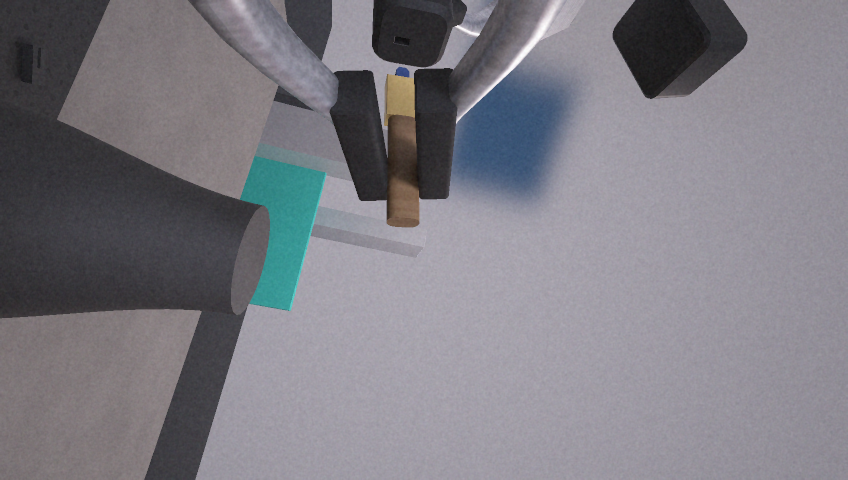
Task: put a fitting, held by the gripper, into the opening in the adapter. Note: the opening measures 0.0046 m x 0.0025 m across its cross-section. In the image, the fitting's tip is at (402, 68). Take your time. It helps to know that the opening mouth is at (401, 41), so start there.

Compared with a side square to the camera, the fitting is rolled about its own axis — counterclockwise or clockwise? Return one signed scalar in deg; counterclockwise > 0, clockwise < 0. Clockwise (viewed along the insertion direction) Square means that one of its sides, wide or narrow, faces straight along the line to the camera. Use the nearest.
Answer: -11
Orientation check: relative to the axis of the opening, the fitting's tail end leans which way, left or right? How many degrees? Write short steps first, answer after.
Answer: Tip at (402, 68)
50 mm back along its center line: (403, 216)
If it were straight, that would be at (402, 216)
The difference has a component of 0.3 px right
At about 3.95 px/mm, that's 0.3 / 3.95 = 0.1 mm
Its tail end leans asin(0.1 / 50) = 0° that way
Final answer: 0 degrees
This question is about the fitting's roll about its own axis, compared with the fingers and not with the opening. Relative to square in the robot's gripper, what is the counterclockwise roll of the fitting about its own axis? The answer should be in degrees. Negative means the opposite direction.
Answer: -14
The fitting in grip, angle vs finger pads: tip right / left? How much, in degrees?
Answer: 0 degrees
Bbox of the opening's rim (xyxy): [393, 36, 409, 45]
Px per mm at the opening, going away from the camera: 2.7
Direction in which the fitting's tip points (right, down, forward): [-0.03, -0.92, 0.39]
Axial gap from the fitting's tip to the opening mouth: 11.6 mm
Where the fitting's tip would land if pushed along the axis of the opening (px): (402, 40)
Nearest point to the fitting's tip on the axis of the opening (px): (401, 69)
